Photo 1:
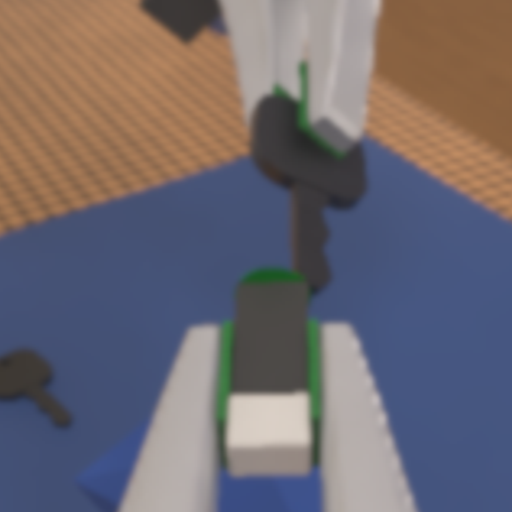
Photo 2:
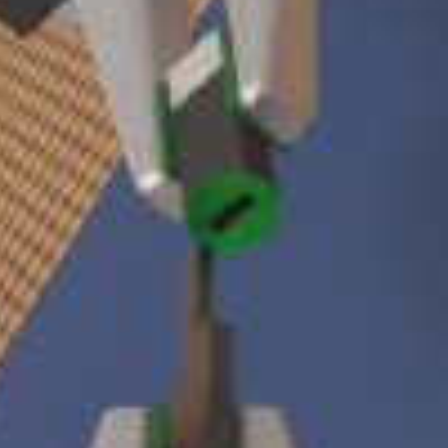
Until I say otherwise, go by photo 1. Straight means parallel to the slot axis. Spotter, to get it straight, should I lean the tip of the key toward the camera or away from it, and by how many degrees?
Toward the camera, 7°
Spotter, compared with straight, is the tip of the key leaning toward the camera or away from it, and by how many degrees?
Away from the camera, 7°
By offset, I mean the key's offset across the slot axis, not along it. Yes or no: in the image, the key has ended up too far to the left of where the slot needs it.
No
